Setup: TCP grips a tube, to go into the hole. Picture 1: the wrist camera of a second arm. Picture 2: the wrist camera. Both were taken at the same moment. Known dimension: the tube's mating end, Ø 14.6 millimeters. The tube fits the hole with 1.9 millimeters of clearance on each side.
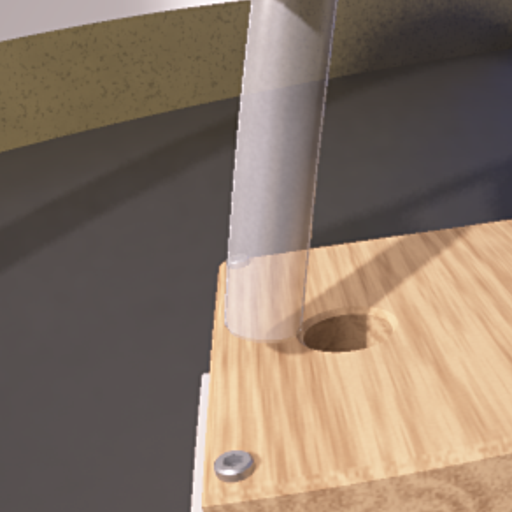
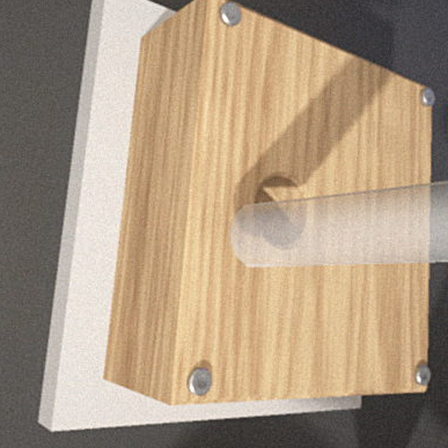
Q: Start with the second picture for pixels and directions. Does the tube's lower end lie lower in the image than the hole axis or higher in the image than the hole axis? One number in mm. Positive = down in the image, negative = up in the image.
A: +5.4
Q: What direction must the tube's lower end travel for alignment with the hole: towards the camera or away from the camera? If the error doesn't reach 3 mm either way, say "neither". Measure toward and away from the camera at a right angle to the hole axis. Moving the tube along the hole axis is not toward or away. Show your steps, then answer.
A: The second picture: tip at (248,235), hole at (284,210)
The first picture: tip at (262,329), hole at (346,327)
Let g be the gap along the axis, d the offset away from the second picture's camera, and s the offset downward in the second picture
s ≈ 5.4 mm
In the second picture it looks -9.1 mm out along the axis: 0.65 g + 0.76 d - 0.02 s = -9.1
In the first picture it looks -15.6 mm across the axis (right is positive): 0.96 d + 0.28 s = -15.6
Solving: g = 7.0 mm, d = -17.8 mm
So: away
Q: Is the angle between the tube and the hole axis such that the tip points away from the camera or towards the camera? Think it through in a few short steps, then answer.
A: Tip at (248,235)
30 mm back along its center line: (362,227)
If it were straight, that would be at (342,229)
The difference has a component of 24.0 px away from the camera
At about 3.5 px/mm, that's 24.0 / 3.5 = 6.9 mm
Its tail end leans asin(6.9 / 30) = 13° that way, so its tip points towards the camera
So: towards
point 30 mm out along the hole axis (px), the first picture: (329,183)
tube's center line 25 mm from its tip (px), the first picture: (273,197)
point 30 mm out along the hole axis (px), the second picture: (373,199)
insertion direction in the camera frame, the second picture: [-0.60, 0.10, 0.80]
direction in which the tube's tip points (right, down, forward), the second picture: [-0.76, 0.10, 0.64]
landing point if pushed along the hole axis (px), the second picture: (231,237)
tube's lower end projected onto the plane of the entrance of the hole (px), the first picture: (268,361)
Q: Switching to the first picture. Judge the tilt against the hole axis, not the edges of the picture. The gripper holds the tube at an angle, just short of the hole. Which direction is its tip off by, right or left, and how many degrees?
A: Left, 13 degrees
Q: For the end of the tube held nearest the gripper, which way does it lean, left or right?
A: right
